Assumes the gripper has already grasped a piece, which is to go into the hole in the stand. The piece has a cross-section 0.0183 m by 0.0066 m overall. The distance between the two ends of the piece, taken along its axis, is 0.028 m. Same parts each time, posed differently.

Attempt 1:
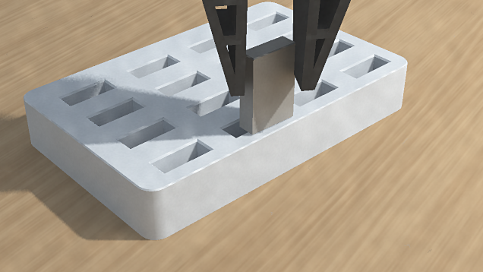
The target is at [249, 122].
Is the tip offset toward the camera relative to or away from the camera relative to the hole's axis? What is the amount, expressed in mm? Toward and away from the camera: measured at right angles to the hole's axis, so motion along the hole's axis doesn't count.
Toward, 0.1 mm
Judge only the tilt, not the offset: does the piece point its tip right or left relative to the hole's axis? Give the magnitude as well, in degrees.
0°
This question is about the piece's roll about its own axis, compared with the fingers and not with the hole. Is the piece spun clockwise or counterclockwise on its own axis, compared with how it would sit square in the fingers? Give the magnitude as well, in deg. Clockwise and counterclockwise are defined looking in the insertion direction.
Counterclockwise, 31°
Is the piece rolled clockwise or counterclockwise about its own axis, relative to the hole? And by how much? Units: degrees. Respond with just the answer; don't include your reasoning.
Clockwise, 2°

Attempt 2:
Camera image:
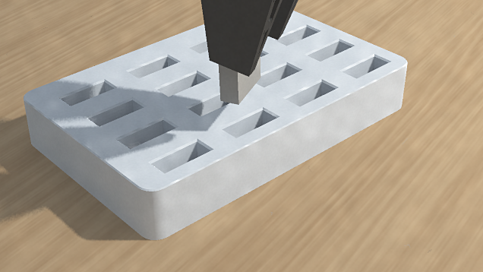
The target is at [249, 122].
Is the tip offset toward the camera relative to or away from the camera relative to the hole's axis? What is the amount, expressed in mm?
Away, 3.4 mm
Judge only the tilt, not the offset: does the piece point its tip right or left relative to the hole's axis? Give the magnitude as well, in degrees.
Right, 2°
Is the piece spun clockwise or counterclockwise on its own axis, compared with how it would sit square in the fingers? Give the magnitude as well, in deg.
Counterclockwise, 1°
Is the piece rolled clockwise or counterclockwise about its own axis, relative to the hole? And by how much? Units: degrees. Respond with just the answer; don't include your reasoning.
Counterclockwise, 24°

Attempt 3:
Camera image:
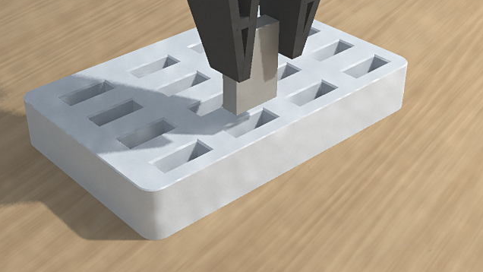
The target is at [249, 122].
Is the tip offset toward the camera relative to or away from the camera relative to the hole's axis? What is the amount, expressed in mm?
0.0 mm
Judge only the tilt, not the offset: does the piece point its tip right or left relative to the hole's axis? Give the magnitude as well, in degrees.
0°
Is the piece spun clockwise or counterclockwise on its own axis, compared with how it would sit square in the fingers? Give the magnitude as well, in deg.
0°
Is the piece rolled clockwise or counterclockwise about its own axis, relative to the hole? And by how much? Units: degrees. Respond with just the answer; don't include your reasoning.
0°

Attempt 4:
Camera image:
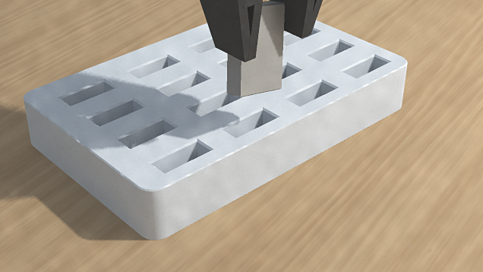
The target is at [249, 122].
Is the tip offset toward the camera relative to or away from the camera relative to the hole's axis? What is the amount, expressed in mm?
Toward, 3.3 mm
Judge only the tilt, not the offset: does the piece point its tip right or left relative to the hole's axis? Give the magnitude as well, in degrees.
Left, 1°
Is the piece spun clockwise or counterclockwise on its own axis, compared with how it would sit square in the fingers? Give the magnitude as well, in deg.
Counterclockwise, 1°
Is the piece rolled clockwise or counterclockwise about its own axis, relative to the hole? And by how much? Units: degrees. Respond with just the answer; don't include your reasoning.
0°

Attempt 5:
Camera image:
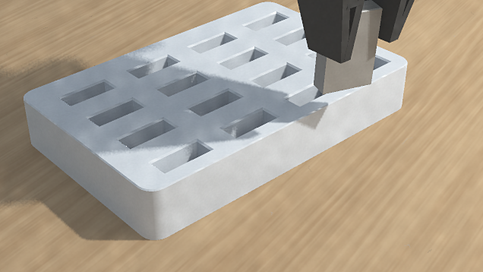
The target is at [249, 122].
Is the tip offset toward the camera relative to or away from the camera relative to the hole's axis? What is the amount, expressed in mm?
Away, 8.0 mm
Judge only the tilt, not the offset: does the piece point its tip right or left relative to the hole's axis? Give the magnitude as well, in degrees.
Left, 2°
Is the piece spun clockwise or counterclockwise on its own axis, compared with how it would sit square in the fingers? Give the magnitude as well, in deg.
Clockwise, 19°
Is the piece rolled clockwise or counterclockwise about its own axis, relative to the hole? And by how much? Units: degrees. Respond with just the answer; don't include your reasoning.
Clockwise, 19°

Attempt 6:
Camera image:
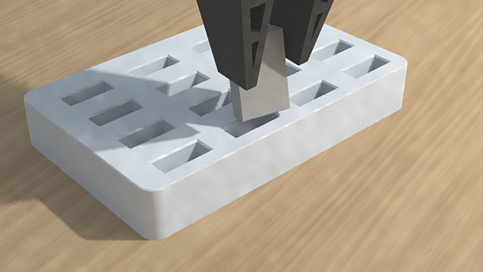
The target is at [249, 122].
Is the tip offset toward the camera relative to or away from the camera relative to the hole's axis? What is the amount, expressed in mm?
Away, 2.5 mm
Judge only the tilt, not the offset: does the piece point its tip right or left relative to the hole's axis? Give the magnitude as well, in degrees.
Right, 7°
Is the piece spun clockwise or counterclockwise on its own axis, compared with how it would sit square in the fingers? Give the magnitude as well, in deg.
Clockwise, 12°
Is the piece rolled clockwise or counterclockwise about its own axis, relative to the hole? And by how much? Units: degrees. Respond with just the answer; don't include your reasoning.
Clockwise, 13°

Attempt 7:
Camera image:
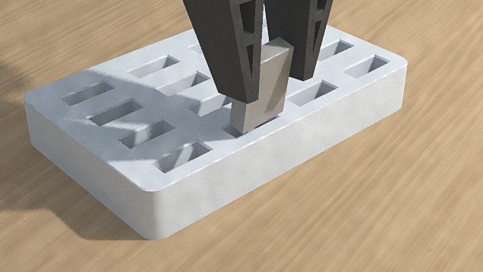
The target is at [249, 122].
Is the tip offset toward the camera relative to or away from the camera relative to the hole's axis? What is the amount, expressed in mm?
Toward, 1.8 mm
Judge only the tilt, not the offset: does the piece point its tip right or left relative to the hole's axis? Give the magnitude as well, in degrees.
Left, 5°
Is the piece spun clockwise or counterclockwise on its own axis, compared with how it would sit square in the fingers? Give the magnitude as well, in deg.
Counterclockwise, 1°
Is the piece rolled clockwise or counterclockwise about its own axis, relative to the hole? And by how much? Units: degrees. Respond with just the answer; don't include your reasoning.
0°

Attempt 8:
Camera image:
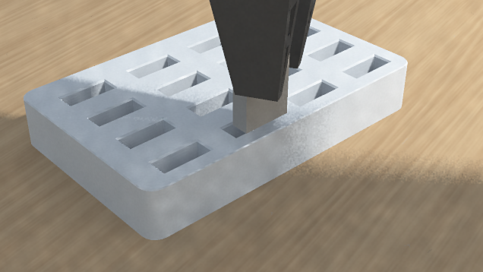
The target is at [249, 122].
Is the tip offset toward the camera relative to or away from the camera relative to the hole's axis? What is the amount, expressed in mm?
Toward, 3.5 mm
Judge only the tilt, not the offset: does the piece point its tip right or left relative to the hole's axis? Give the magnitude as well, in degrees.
0°
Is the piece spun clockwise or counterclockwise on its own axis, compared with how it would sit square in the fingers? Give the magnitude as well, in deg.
Clockwise, 30°
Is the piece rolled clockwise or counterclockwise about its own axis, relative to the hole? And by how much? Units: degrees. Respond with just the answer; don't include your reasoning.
Clockwise, 1°
